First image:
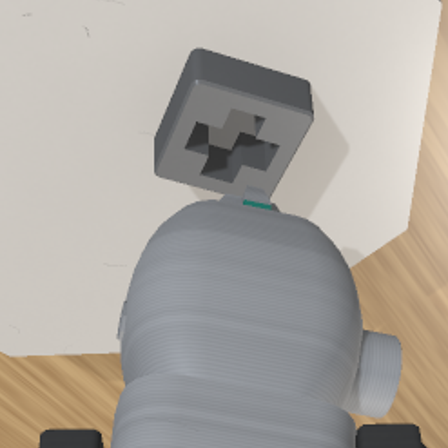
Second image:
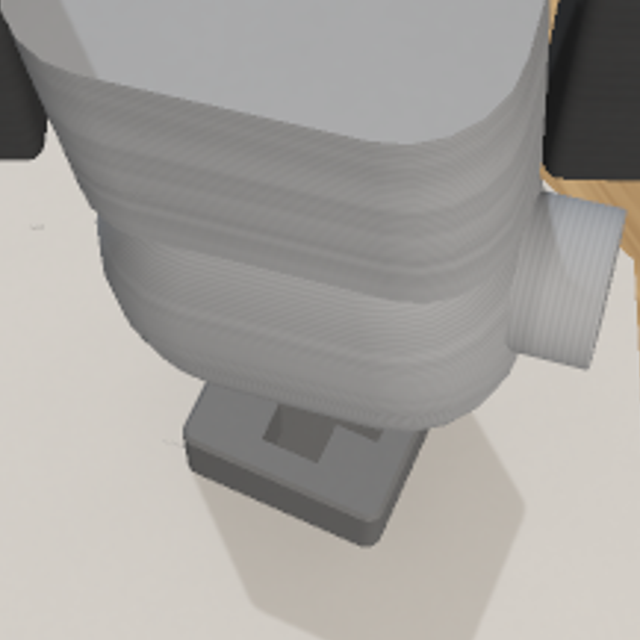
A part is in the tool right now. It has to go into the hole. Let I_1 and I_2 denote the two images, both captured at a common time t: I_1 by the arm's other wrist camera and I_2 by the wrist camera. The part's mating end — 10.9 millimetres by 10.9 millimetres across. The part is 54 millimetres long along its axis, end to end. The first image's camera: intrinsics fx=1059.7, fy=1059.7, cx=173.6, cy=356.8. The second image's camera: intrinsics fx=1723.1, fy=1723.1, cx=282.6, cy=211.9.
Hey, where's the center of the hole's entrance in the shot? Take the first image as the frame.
[232, 147]
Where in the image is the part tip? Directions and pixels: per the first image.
[248, 204]
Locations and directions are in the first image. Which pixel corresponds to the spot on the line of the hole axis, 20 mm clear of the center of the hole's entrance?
[236, 249]
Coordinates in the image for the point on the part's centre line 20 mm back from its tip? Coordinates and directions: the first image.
[240, 322]
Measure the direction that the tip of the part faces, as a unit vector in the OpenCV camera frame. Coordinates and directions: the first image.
[0.09, -0.81, 0.58]
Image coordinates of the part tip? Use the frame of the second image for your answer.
[346, 349]
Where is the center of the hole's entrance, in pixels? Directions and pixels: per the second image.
[321, 386]
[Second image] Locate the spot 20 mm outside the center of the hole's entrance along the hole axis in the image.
[323, 283]
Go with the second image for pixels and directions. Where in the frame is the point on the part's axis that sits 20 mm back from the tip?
[325, 245]
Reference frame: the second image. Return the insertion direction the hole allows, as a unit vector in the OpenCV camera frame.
[0.01, 0.46, 0.89]
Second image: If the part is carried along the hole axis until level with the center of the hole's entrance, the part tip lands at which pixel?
[343, 399]
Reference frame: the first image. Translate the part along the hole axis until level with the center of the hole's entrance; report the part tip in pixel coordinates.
[245, 152]
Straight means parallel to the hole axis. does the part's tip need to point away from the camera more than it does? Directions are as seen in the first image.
yes
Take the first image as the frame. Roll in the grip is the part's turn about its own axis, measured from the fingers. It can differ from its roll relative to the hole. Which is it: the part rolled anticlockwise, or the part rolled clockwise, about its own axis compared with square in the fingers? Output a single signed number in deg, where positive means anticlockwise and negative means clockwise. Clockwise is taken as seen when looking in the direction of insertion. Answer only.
-14
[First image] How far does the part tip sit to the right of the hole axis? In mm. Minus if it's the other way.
1.8
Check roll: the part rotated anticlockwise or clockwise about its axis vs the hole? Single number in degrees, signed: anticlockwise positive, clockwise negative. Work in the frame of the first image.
8
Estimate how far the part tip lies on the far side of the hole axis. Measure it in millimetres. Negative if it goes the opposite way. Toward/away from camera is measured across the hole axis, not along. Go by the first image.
1.1
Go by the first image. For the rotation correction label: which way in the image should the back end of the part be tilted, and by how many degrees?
Right, 5°
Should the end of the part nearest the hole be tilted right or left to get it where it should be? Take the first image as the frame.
left
